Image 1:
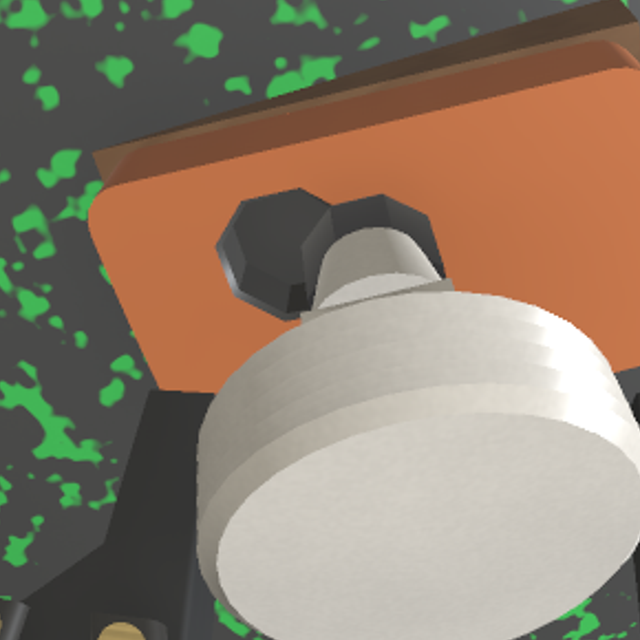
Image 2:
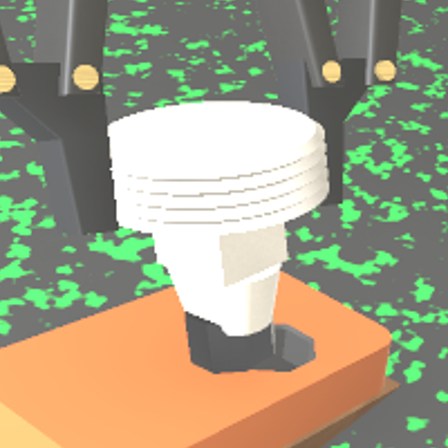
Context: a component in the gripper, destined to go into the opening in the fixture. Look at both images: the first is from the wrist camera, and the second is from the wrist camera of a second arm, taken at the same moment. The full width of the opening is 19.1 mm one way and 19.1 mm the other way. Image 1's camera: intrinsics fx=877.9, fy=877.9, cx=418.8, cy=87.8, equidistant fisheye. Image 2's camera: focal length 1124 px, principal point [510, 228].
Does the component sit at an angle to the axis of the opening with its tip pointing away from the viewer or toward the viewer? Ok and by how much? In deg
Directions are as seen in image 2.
3 degrees toward

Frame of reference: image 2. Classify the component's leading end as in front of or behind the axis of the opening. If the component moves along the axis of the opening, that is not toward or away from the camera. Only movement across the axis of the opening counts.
In front

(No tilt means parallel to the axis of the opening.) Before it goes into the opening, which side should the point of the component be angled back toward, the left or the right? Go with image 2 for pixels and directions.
It should be angled back toward the left.

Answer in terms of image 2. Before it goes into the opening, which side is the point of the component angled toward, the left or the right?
It's angled toward the right.
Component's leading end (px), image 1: [369, 247]
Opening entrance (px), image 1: [291, 257]
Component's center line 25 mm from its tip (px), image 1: [396, 375]
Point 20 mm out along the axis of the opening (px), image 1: [277, 336]
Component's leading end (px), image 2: [234, 353]
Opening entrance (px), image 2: [269, 346]
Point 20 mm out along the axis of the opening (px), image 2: [278, 269]
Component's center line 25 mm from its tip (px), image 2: [221, 250]
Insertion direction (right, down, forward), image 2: [-0.19, 0.89, 0.41]
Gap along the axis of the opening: 2.8 mm
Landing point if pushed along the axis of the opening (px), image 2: [233, 364]
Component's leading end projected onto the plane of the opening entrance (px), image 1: [369, 237]
